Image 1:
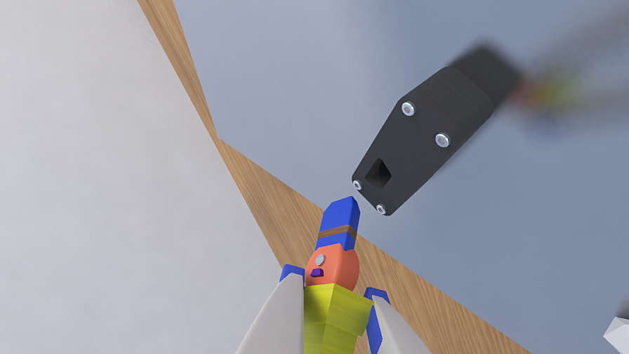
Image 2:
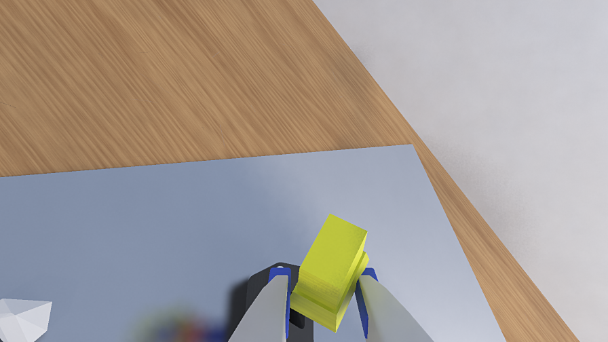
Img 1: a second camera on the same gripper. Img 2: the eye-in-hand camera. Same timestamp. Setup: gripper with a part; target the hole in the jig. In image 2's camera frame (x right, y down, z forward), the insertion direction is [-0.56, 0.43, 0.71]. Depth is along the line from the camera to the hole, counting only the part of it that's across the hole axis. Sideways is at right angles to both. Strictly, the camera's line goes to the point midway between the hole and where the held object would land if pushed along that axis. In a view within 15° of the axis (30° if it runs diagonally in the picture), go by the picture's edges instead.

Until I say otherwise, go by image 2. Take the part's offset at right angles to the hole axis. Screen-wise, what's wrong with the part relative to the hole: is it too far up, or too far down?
It's too far down on the screen.
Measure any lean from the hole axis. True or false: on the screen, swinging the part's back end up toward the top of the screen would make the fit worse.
True
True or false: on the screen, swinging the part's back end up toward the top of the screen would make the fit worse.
True
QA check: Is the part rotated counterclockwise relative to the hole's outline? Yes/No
No
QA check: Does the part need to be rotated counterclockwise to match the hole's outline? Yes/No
Yes
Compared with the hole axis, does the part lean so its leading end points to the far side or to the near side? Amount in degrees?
far side, 32.2°
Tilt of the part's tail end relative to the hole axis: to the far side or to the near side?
near side
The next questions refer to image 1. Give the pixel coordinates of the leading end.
(345, 202)
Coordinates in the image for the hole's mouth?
(378, 175)
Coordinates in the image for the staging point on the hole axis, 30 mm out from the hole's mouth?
(335, 211)
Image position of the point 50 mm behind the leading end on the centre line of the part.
(322, 316)
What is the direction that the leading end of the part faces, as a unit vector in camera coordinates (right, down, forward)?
[0.21, -0.85, 0.49]
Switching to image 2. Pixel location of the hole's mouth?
(296, 307)
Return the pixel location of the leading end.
(324, 306)
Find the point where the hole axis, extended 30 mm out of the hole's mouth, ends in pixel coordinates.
(330, 296)
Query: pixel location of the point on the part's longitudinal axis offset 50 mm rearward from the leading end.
(329, 275)
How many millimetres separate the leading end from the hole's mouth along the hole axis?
25 mm
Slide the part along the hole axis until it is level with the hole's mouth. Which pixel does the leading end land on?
(296, 314)
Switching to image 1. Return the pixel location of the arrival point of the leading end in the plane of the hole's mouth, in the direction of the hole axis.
(381, 172)
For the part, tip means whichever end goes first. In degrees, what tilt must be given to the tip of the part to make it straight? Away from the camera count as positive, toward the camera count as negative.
-4.0°
